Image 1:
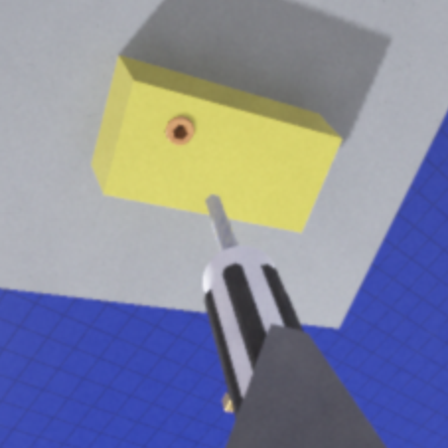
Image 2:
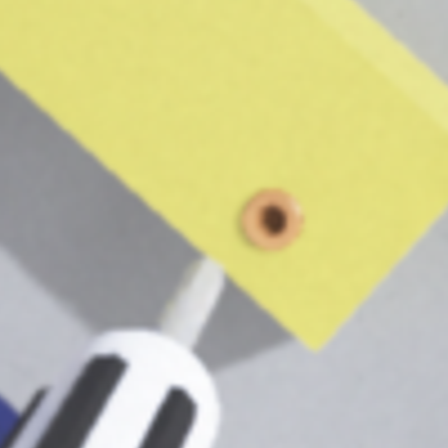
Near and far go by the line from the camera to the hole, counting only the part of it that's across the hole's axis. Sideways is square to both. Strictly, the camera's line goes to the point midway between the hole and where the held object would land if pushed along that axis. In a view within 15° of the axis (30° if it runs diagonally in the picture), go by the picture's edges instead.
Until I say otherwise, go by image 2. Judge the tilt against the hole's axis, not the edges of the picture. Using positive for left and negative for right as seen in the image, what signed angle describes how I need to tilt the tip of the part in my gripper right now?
-7°

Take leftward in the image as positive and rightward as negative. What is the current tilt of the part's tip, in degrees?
7°

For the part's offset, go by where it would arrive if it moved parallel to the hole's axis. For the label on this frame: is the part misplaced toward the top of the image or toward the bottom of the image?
Top

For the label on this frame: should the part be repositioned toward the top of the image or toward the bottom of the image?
Bottom

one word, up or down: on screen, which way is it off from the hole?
up

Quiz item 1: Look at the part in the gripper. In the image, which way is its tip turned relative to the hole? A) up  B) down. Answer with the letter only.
A

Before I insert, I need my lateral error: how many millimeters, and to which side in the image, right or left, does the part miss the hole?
2 mm, right
